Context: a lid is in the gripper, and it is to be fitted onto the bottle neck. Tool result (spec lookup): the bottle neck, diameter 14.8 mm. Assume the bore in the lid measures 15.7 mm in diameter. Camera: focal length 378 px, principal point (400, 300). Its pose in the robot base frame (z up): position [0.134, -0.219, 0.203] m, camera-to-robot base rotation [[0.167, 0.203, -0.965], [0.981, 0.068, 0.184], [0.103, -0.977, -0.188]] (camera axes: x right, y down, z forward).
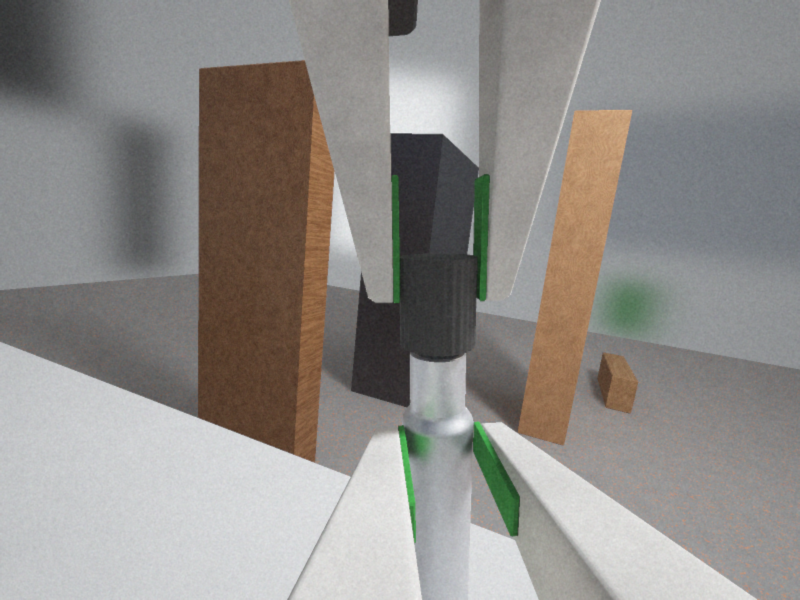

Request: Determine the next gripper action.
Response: It's lined up and straight, so slide it straight on.
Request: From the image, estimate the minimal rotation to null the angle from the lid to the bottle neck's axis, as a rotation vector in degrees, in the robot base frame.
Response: [0, 0, 0]
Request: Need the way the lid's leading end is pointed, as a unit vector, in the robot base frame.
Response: [0.00, 0.12, -0.99]
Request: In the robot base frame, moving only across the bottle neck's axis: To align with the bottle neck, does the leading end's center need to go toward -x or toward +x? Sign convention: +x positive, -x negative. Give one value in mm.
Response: 0.1
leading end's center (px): (437, 343)
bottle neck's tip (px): (437, 351)
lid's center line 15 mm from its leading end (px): (437, 287)
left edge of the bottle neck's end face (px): (409, 350)
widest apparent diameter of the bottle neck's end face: 56 px
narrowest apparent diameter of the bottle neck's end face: 19 px
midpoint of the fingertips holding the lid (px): (437, 298)
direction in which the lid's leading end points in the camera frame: [0.01, 0.98, 0.21]
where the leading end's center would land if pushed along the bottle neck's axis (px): (437, 351)
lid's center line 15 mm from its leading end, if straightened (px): (437, 287)
